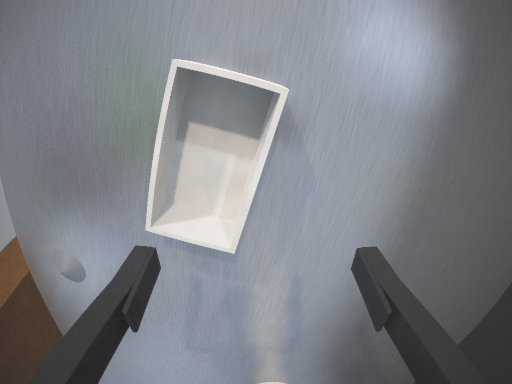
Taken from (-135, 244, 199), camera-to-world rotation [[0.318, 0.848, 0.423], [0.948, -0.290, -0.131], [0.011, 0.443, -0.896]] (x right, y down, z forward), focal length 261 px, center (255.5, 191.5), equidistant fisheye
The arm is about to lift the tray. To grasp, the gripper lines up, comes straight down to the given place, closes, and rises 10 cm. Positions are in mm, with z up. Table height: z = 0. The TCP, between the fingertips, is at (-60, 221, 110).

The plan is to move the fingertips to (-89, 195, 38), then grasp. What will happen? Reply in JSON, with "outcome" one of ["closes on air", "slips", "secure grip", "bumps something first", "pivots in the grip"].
{"outcome": "secure grip"}
